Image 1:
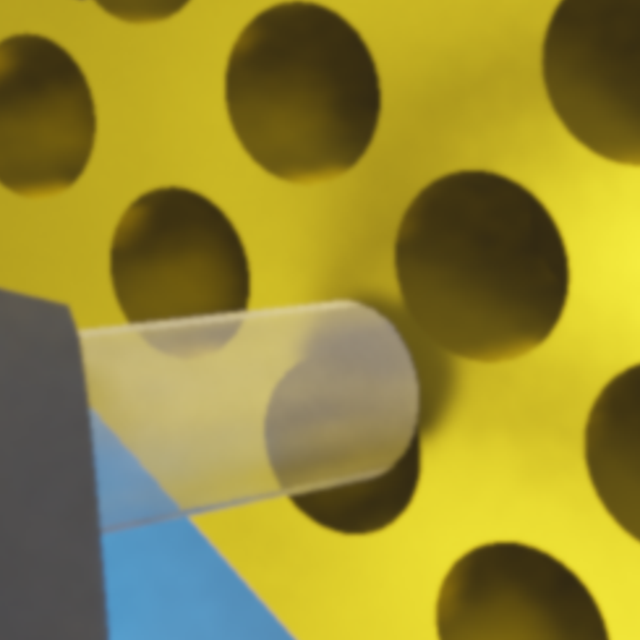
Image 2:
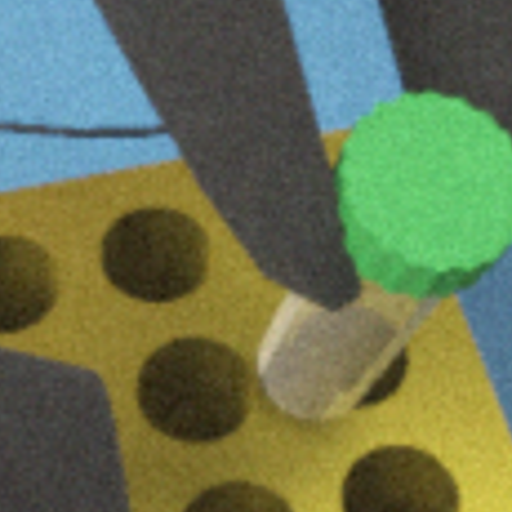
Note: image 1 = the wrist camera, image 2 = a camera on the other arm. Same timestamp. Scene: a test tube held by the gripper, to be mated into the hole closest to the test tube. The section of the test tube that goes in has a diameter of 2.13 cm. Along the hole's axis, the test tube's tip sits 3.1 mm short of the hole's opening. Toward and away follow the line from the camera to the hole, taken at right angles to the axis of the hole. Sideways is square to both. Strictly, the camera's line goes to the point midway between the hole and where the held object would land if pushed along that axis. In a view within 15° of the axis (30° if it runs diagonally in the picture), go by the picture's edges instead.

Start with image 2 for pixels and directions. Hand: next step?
Swing the test tube's tail end 7° left and 8° farther from the camera, pivoting on its leading end. Move the test tube 6.3 mm right and 6.5 mm farther from the camera. Then push it straight in.
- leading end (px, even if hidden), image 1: (353, 389)
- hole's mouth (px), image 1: (340, 445)
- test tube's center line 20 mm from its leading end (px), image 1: (239, 407)
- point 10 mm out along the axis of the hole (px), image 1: (297, 465)
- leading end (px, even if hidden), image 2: (313, 367)
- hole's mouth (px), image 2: (350, 355)
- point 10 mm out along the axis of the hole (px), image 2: (358, 330)
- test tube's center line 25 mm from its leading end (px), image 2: (342, 322)
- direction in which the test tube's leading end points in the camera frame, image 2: [-0.09, 0.35, 0.93]
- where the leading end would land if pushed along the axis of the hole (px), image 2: (310, 374)
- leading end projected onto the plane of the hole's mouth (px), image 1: (366, 383)
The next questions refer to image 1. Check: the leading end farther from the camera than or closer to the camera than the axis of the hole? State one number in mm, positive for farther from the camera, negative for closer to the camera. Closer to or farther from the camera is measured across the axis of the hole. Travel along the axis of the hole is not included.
-7.2
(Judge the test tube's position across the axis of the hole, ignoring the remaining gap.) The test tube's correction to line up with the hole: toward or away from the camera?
Away
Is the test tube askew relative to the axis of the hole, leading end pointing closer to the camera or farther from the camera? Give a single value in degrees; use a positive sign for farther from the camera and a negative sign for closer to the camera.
-6
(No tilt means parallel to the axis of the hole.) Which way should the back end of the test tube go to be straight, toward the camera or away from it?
Toward the camera, by 6°.
